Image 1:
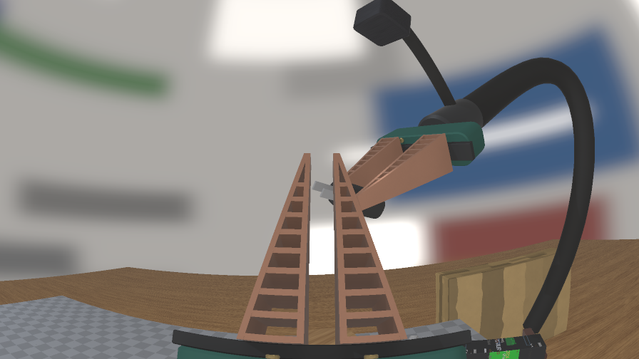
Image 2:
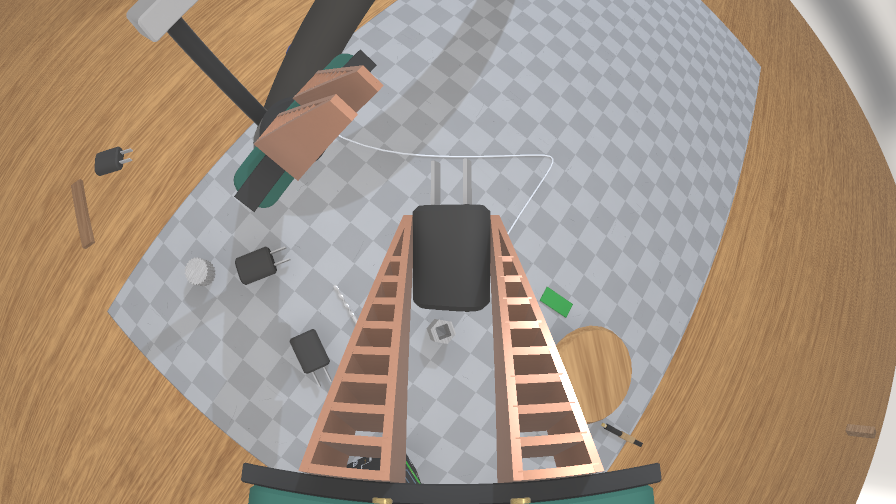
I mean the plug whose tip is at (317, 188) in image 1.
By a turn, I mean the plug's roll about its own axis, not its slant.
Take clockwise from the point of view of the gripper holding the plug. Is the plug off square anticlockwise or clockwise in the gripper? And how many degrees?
19° anticlockwise

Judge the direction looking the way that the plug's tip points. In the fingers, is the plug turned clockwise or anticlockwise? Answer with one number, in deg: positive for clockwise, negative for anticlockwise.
-19

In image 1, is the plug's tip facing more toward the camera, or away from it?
Toward
